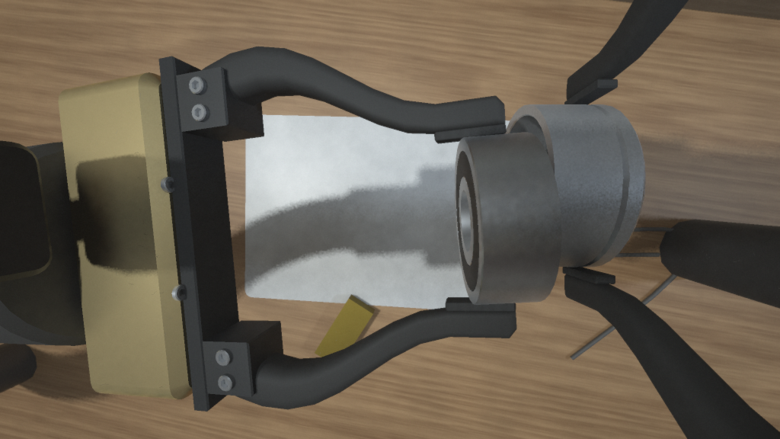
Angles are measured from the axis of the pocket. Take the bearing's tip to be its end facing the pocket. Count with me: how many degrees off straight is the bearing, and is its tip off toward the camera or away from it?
3 degrees, toward the camera.
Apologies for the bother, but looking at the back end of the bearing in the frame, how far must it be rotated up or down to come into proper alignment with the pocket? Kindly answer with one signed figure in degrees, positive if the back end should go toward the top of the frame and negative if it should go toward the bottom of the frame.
+5°
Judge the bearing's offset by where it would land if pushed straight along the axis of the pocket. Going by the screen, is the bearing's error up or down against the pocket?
The error is down on the screen.
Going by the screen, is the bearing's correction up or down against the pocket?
The correction is up on the screen.
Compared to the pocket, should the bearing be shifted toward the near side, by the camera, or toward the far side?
Toward the far side, 20.9 mm.
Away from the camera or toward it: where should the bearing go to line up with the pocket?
Away from it
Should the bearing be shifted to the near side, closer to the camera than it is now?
No
